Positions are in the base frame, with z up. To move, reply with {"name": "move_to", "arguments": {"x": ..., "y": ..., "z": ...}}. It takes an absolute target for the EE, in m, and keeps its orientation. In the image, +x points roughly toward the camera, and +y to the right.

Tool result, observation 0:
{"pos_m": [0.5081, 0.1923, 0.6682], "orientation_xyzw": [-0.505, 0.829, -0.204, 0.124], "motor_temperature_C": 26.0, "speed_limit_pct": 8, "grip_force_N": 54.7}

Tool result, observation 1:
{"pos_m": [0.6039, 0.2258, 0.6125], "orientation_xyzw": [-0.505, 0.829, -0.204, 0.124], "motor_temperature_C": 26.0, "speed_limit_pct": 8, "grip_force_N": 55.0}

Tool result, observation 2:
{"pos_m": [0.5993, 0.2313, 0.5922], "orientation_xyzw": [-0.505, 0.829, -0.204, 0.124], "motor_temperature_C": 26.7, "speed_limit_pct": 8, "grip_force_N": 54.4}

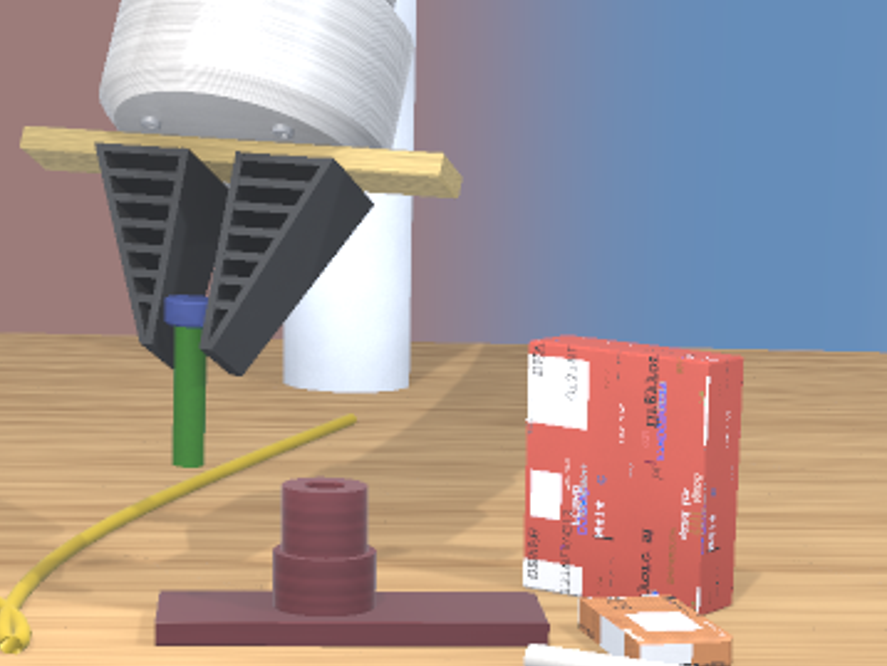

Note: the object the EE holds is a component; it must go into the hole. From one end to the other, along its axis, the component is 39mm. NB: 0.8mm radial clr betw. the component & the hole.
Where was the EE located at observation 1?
[0.6039, 0.2258, 0.6125]
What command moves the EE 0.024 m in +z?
{"name": "move_to", "arguments": {"x": 0.5993, "y": 0.2313, "z": 0.6162}}
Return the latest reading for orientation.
[-0.505, 0.829, -0.204, 0.124]
